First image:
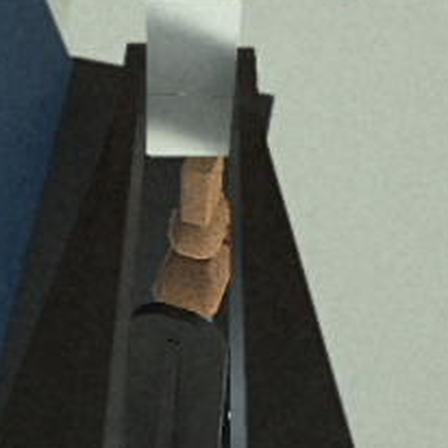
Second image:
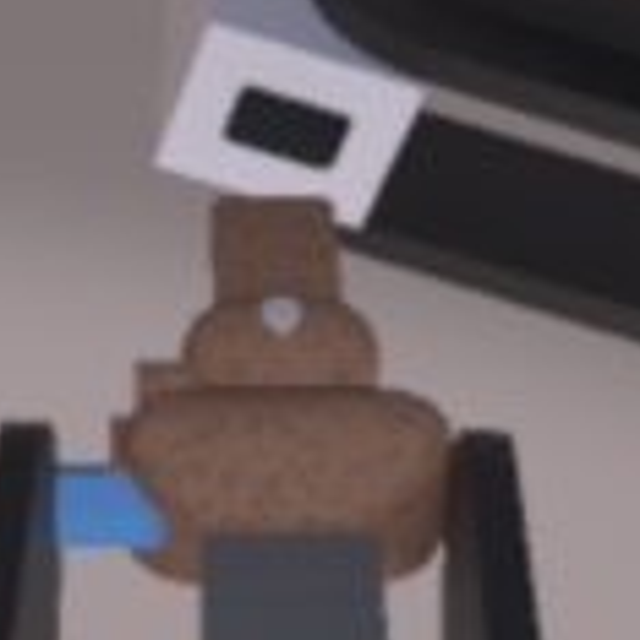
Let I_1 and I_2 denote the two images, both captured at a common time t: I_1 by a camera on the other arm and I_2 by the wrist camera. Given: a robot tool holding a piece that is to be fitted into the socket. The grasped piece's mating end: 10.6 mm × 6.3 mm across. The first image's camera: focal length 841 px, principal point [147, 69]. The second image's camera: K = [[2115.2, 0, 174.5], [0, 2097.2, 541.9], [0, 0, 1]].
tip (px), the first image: [203, 155]
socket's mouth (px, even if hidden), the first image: [186, 120]
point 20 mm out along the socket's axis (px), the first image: [184, 189]
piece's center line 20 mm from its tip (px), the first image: [200, 223]
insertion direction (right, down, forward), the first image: [0.00, -0.78, -0.63]
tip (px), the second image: [272, 223]
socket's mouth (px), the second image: [287, 128]
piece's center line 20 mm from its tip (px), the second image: [279, 372]
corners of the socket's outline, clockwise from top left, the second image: [242, 80], [357, 117], [330, 174], [217, 140]
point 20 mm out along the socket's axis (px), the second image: [286, 261]
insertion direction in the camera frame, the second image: [0.04, -0.69, 0.72]
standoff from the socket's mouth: 10 mm
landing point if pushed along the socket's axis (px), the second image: [273, 160]
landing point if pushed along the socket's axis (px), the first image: [205, 120]
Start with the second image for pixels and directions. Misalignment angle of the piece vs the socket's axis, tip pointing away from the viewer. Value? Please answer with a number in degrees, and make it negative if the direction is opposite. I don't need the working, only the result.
-1
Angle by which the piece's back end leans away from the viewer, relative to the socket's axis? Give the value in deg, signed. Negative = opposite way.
+1
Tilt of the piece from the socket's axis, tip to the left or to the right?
left
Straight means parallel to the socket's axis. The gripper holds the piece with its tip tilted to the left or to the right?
The tip is tilted to the left.
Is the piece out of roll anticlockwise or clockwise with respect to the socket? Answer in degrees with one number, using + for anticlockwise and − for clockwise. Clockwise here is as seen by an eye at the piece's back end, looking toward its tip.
+19
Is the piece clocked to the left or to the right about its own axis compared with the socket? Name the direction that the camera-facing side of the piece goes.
left
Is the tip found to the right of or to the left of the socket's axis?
left
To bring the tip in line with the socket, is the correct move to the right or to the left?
right
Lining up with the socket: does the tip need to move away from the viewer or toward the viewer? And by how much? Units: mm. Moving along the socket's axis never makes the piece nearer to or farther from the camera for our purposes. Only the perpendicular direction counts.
3 mm toward
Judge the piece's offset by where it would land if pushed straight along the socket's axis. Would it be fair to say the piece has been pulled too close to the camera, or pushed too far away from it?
pushed
